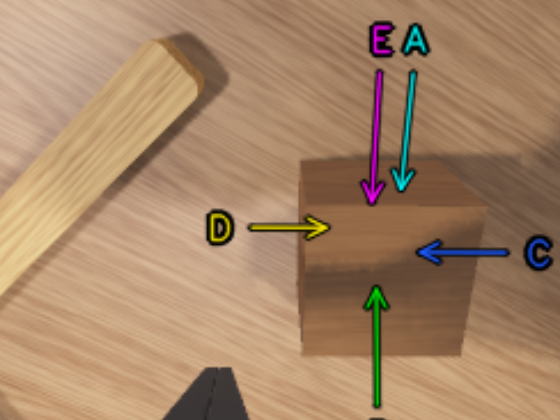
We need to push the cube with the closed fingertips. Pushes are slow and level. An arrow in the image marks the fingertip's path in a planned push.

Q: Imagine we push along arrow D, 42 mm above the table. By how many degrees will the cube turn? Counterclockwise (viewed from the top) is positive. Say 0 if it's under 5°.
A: -8
